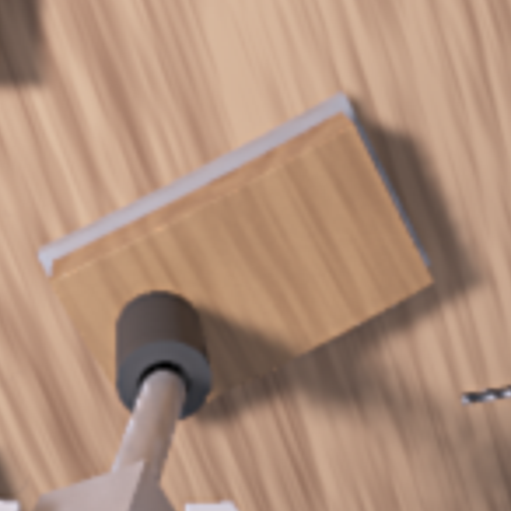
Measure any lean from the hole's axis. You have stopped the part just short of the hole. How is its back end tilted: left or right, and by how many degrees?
Left, 11°
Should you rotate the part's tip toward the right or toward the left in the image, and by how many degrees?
Toward the left, 11°
